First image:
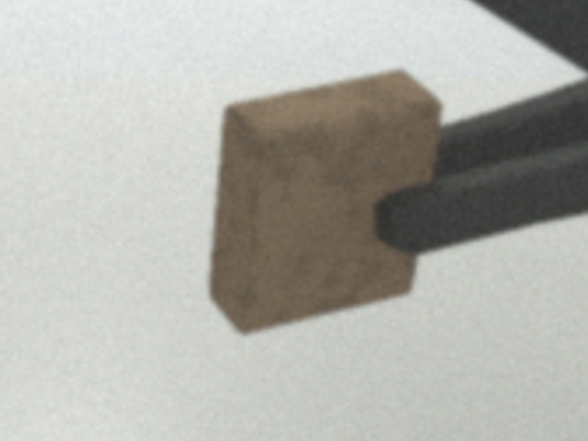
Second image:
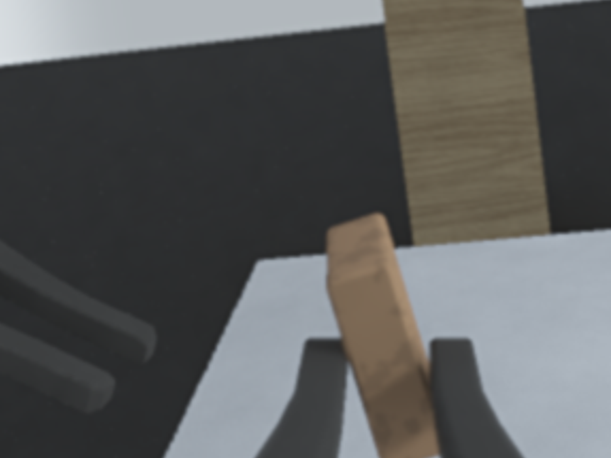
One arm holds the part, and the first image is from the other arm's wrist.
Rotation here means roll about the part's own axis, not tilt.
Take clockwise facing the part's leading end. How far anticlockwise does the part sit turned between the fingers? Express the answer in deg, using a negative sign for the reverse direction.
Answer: -17
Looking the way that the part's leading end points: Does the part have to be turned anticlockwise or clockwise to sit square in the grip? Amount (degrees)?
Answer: clockwise, 17°
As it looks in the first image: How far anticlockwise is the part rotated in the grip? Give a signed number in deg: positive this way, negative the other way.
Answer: -17
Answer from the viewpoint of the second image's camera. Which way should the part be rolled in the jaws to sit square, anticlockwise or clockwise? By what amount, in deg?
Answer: clockwise, 17°
